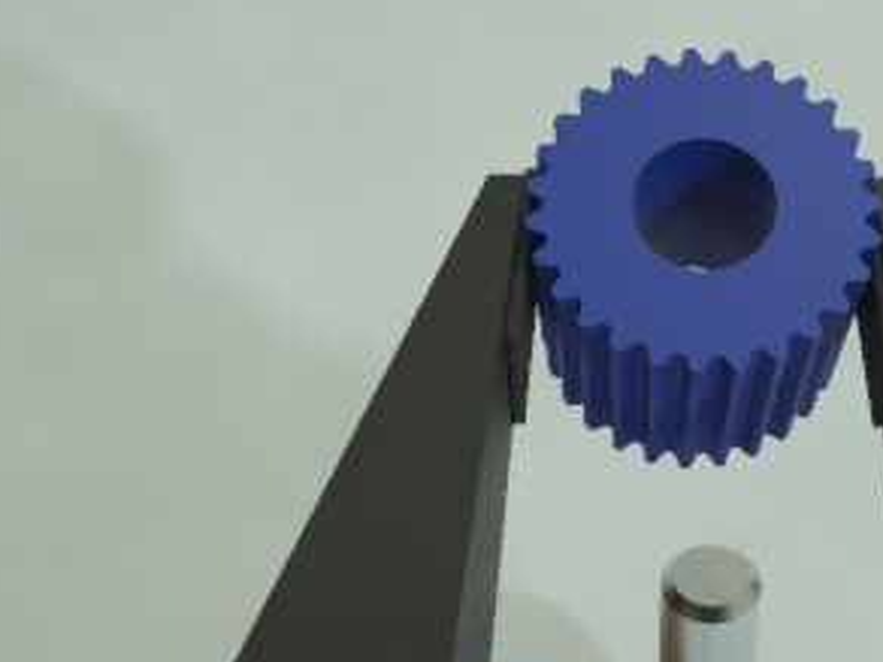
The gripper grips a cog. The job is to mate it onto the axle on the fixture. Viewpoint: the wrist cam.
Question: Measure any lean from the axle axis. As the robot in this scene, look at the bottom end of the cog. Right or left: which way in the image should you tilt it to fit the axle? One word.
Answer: right

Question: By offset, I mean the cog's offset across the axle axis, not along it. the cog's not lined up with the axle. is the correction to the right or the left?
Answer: to the right

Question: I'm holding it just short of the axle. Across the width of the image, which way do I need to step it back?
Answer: To the right.

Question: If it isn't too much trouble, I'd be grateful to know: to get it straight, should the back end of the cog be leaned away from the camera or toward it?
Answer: Away

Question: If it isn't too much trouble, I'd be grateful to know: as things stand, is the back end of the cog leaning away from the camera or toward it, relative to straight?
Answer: Toward

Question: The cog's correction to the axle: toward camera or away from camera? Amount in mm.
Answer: Away from camera, 0.9 mm.

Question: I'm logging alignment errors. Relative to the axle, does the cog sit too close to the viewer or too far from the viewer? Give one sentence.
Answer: It sits too close to the viewer.

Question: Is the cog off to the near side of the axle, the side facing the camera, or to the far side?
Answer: near
